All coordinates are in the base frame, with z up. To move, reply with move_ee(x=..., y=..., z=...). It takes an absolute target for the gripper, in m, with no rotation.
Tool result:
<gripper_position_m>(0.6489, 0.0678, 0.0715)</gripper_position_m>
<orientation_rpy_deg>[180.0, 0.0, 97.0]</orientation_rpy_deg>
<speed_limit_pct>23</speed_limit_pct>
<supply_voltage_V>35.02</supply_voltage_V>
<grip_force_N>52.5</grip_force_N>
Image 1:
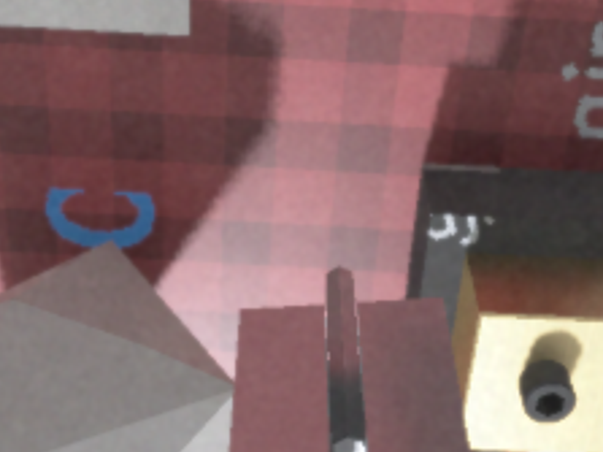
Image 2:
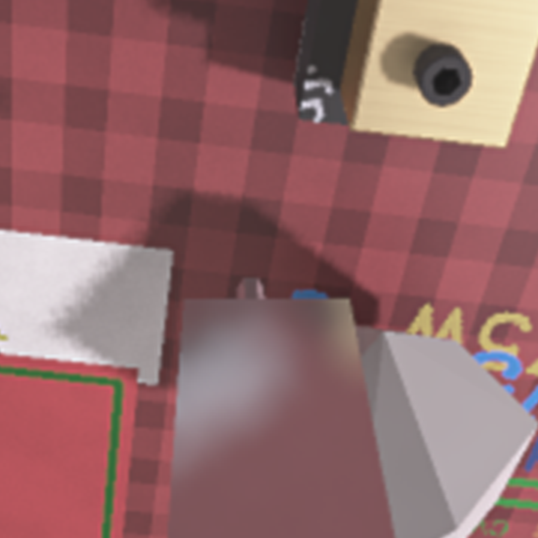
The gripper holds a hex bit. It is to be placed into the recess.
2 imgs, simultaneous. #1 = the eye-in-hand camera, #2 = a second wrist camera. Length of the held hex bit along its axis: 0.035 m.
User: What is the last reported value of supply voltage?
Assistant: 35.02 V
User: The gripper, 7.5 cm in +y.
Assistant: move_ee(x=0.6489, y=0.1428, z=0.0715)
